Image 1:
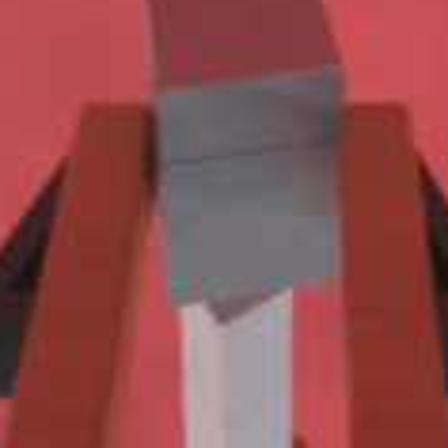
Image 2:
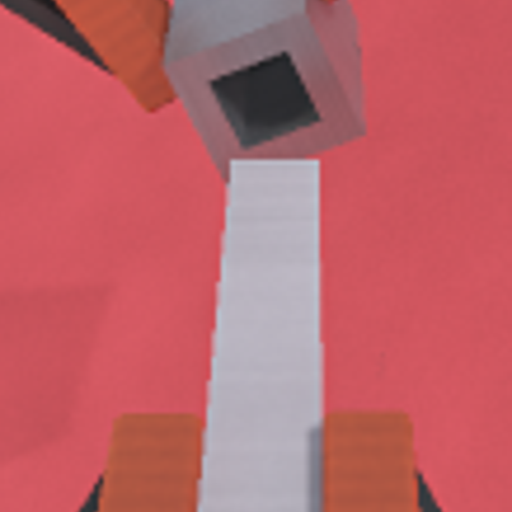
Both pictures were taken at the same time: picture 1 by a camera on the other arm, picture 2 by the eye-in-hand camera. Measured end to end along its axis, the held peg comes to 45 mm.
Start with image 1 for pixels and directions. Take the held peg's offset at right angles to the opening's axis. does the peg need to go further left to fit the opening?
no
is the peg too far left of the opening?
yes
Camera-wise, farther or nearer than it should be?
Farther
